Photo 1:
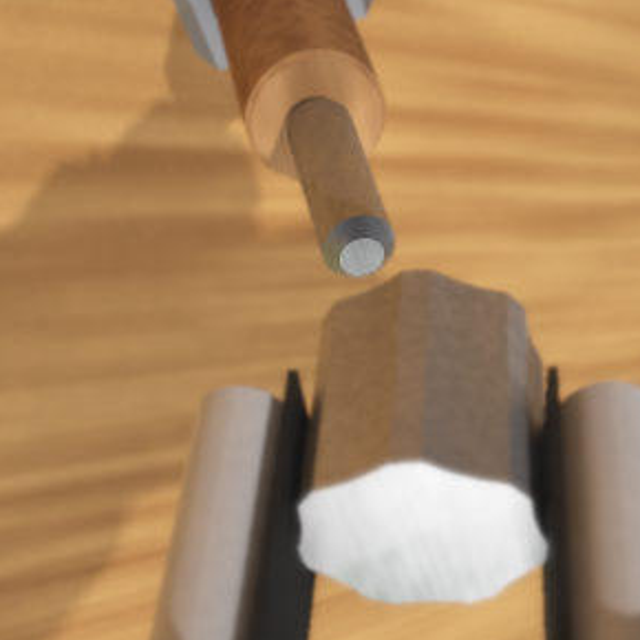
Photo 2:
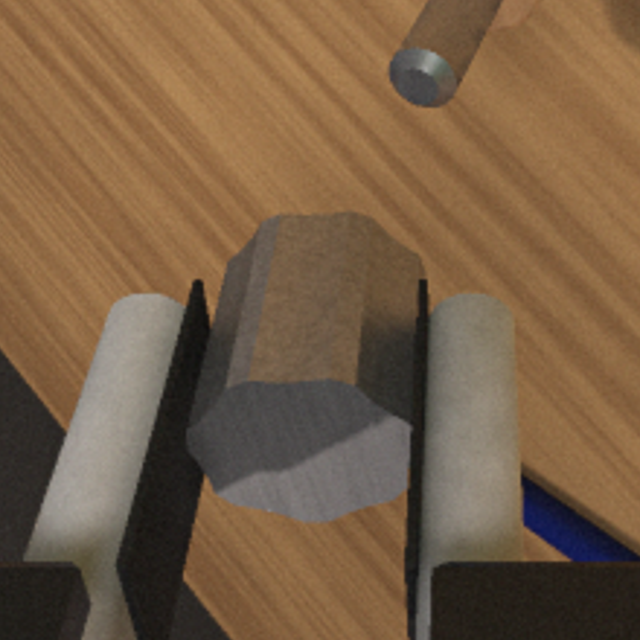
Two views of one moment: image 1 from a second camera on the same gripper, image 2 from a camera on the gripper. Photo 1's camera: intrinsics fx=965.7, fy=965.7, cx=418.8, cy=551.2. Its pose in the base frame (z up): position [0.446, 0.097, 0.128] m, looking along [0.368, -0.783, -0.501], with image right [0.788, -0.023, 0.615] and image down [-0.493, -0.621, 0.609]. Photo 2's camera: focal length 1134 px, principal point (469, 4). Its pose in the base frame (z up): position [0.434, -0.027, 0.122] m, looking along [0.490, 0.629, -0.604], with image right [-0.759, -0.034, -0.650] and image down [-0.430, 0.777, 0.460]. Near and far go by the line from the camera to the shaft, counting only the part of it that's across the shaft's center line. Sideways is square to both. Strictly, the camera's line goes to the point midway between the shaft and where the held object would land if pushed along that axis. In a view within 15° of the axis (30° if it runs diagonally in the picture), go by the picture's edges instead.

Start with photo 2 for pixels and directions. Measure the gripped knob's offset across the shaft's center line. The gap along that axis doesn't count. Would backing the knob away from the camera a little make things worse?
Yes
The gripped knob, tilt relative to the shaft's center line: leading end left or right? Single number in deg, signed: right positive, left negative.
-15.3
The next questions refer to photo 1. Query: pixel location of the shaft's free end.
(362, 257)
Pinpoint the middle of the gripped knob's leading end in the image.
(429, 354)
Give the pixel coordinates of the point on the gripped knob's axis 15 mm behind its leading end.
(421, 524)
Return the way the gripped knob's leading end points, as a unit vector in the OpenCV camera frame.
[0.04, -0.85, 0.53]
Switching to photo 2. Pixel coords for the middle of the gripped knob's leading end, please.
(327, 279)
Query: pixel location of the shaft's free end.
(417, 86)
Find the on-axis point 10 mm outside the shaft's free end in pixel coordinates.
(380, 153)
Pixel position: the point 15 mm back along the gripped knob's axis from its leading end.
(305, 434)
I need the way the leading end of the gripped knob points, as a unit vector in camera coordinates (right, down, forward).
[0.00, -0.54, 0.84]
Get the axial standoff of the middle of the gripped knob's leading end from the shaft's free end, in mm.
19.3 mm
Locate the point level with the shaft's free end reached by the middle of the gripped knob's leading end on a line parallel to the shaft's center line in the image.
(404, 138)
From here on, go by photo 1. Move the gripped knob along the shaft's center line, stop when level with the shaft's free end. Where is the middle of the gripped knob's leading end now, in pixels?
(371, 192)
